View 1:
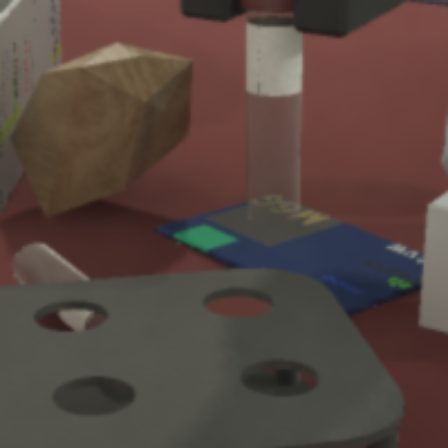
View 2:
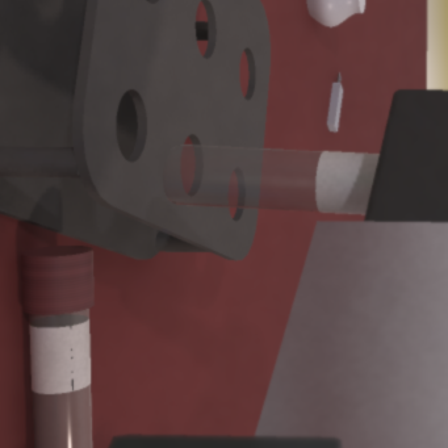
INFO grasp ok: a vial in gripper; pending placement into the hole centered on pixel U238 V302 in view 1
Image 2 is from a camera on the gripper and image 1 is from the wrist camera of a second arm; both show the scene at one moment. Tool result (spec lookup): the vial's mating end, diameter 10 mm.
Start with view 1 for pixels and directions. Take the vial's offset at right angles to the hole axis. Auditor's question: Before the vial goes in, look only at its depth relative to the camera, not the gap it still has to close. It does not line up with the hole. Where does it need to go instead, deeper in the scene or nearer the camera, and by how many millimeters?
Nearer the camera, 12.5 mm
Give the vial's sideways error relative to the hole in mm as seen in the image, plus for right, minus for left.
+5.9 mm
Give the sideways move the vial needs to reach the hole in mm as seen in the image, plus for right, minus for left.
-5.9 mm
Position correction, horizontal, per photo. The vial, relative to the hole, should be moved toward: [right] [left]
Left
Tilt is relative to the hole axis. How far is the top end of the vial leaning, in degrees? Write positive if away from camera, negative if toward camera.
+2°
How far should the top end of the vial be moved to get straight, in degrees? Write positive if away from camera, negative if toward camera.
-2°
